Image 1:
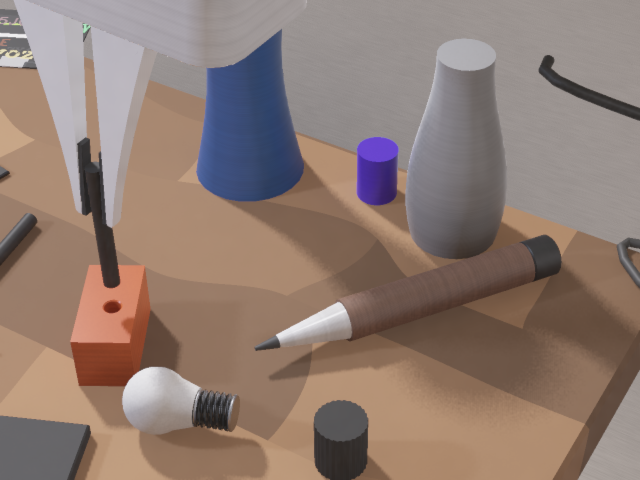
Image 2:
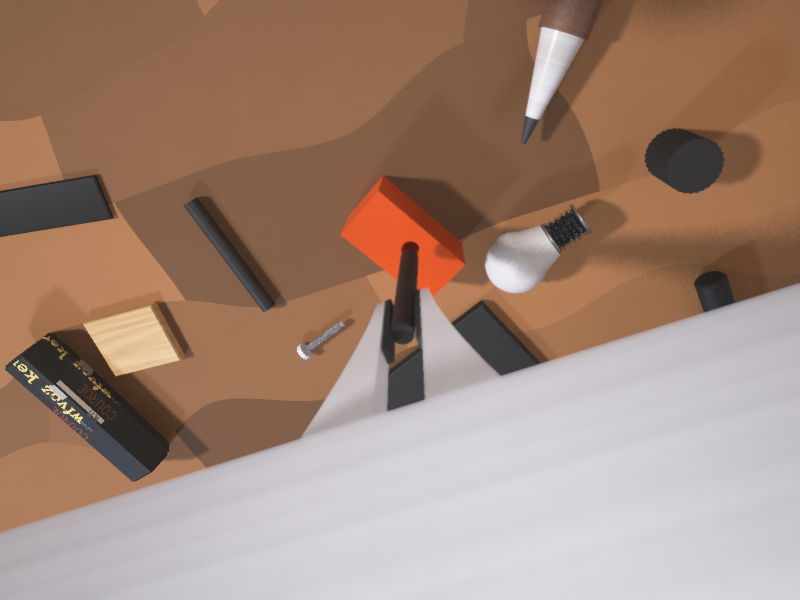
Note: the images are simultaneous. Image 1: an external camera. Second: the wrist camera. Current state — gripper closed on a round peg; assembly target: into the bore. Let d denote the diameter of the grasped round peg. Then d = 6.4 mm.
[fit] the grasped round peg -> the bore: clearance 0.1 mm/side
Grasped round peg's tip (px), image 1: x=111, y=282
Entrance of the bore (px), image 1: x=112, y=306
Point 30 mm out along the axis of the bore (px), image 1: x=102, y=246
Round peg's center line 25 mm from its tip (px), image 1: x=103, y=231
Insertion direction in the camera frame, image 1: [0.01, 0.76, 0.65]
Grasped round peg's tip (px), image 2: x=409, y=258
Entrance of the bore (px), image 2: x=410, y=250
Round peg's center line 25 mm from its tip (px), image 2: x=406, y=287
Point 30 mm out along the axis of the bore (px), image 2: x=407, y=283
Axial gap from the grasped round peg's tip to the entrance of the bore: 11.4 mm
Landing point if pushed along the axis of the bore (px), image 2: x=410, y=246
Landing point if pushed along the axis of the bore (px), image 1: x=115, y=304
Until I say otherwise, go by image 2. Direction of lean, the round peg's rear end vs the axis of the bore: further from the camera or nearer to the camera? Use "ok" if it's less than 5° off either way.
ok
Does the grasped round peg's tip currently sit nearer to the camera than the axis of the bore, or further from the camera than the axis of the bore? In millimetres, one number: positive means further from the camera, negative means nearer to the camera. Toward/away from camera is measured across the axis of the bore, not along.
-1.4
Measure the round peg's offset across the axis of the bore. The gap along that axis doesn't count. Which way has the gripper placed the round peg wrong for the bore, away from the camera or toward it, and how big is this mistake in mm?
Toward the camera, 1.4 mm.
